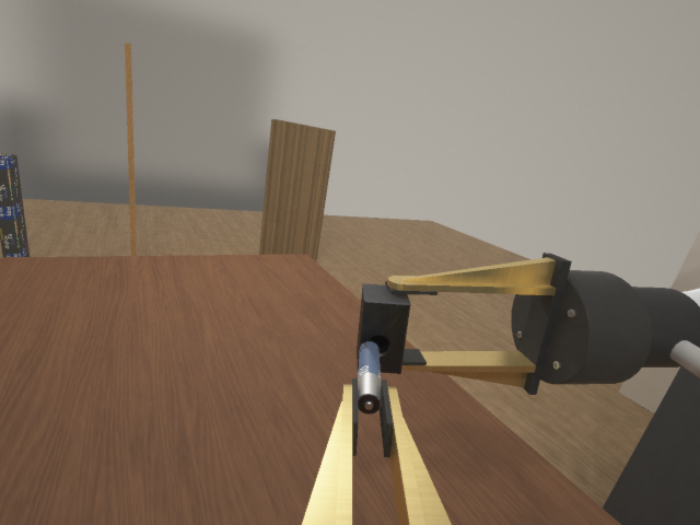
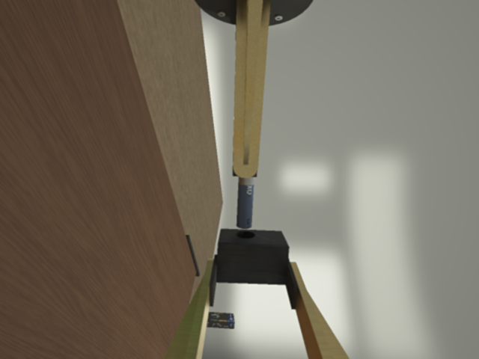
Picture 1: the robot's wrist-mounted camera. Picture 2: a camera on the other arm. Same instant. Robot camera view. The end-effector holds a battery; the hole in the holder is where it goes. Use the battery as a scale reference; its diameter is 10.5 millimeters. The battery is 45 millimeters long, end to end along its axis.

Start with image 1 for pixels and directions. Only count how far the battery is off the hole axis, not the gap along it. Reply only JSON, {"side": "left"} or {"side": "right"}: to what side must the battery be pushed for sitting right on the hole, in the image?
{"side": "right"}
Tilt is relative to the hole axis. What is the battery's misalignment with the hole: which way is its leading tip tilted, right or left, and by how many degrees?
Right, 3 degrees
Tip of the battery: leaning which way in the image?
Right
